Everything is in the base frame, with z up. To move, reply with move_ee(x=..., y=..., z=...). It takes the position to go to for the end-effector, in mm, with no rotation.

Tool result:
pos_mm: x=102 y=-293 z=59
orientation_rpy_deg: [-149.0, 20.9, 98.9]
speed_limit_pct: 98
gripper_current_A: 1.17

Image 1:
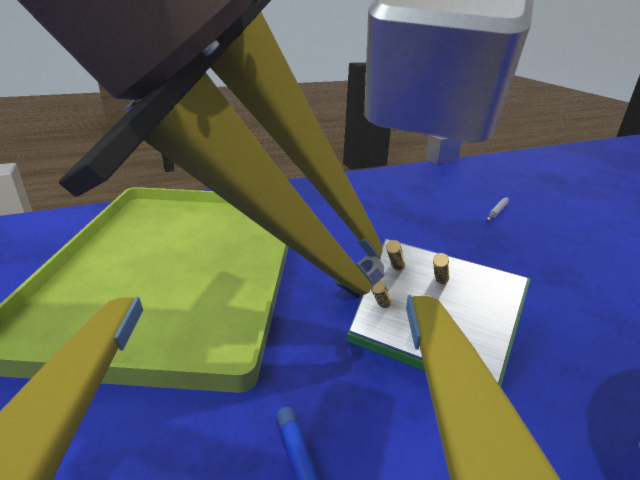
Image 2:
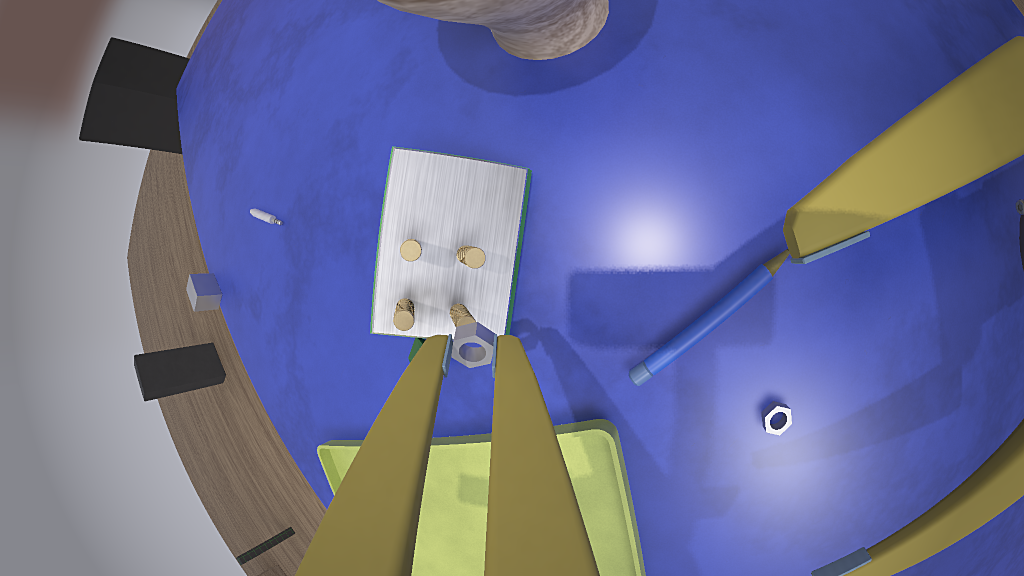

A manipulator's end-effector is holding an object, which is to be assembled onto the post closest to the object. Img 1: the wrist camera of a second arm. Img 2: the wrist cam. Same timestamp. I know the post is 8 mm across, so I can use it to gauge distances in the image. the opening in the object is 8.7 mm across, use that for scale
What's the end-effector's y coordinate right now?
-293
